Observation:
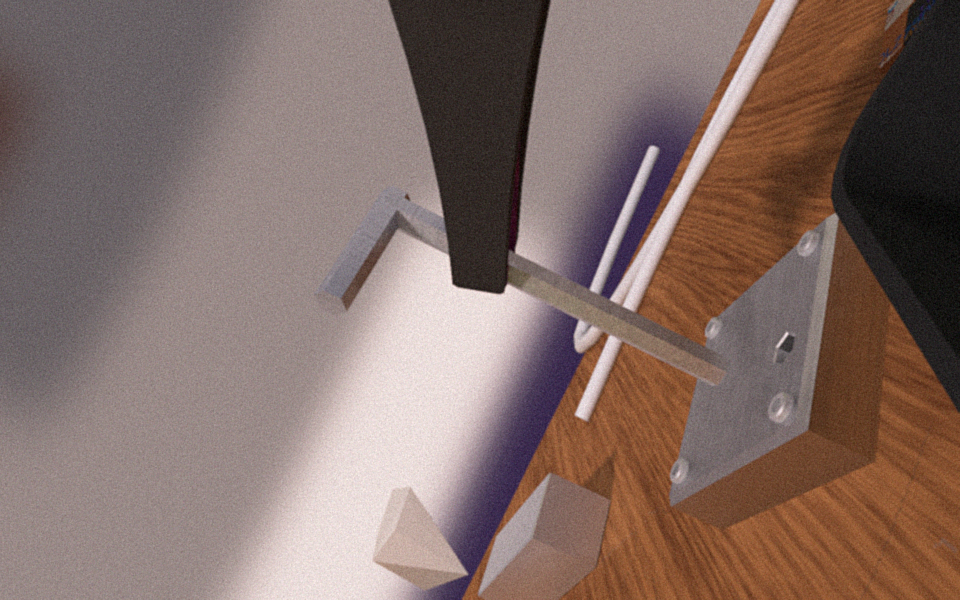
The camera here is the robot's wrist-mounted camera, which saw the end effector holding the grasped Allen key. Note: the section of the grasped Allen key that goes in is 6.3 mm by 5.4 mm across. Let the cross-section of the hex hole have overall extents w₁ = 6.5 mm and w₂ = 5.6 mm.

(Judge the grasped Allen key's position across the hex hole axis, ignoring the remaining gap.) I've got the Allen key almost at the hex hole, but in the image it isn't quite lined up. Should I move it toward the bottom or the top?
top
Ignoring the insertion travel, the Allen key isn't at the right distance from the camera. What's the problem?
It's too far from the camera.
